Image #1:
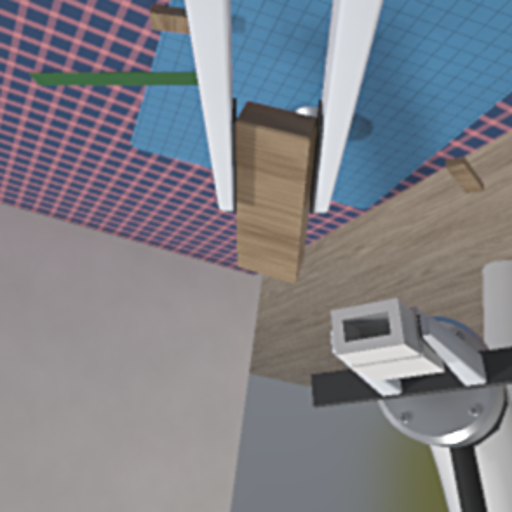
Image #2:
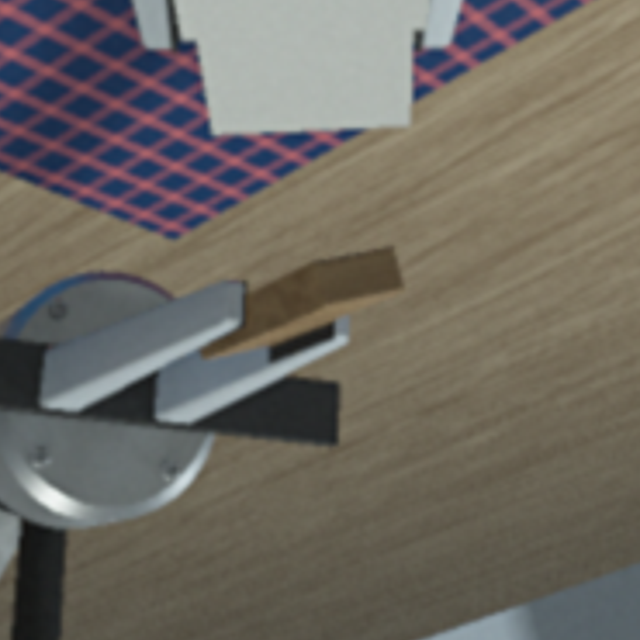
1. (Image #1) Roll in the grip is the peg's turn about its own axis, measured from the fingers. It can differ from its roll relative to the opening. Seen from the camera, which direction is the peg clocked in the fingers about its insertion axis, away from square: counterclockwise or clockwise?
clockwise
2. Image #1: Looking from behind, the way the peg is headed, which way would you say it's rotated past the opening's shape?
Clockwise.
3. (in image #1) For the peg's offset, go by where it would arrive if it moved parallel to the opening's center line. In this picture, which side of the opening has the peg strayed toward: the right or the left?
It has strayed toward the left.
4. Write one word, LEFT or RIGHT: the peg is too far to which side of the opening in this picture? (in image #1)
LEFT
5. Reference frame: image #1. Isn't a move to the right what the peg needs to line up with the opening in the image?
Yes
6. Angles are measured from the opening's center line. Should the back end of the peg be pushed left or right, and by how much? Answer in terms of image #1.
Left, 27°
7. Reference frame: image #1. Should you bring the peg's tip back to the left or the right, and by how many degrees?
The right, 27°
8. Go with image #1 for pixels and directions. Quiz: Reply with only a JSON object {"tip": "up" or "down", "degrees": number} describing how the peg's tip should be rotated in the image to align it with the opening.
{"tip": "up", "degrees": 17}
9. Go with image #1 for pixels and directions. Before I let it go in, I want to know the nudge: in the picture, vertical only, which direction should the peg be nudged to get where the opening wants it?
Down
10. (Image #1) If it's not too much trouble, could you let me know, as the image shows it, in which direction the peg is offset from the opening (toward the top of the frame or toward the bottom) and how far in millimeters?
Toward the top of the frame, 5.5 mm
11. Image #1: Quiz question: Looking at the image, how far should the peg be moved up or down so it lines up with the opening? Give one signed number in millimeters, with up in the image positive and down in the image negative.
-5.5 mm
